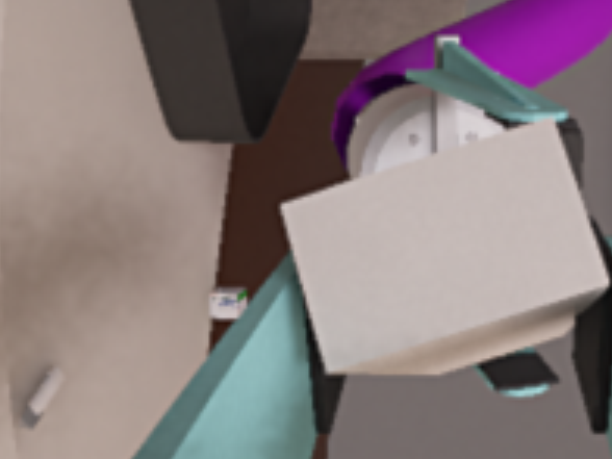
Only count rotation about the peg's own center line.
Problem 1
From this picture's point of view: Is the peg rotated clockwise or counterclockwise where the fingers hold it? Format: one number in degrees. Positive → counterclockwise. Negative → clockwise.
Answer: 17
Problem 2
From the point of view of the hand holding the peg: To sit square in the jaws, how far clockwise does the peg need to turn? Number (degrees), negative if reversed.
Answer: 17
